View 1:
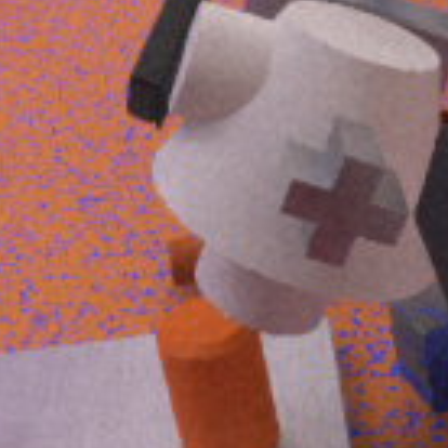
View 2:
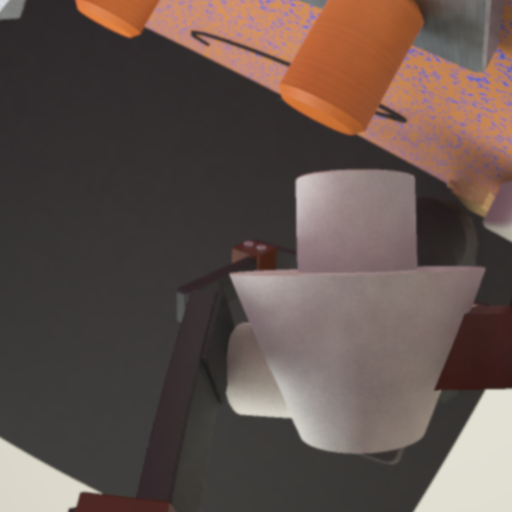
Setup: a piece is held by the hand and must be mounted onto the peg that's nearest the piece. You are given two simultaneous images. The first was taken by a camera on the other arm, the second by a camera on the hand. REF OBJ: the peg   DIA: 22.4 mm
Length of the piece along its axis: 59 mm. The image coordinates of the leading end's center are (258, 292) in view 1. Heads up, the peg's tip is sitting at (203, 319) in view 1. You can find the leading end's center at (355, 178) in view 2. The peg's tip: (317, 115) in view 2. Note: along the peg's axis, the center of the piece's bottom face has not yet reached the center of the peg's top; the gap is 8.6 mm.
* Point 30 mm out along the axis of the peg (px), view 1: (176, 195)
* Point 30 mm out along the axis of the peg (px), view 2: (257, 234)
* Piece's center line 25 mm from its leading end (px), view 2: (357, 287)
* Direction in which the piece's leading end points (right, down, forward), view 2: [-0.02, -1.00, 0.03]
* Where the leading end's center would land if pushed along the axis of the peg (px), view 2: (372, 145)
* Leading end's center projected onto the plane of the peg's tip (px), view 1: (265, 328)
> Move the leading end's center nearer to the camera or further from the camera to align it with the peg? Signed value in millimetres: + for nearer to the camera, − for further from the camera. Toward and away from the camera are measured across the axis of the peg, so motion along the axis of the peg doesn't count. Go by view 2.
2.0
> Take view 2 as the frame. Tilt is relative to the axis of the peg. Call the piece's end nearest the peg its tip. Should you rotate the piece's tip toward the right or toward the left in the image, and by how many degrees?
Toward the right, 27.7°
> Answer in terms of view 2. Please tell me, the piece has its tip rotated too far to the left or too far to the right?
Too far to the left.
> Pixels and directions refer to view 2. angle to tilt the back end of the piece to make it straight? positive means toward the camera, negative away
-7.7°
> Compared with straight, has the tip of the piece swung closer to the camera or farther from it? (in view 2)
farther
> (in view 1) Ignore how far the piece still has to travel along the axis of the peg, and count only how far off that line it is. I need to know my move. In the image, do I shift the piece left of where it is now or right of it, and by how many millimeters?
Left of it, 12.3 mm
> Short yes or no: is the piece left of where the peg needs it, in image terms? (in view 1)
No
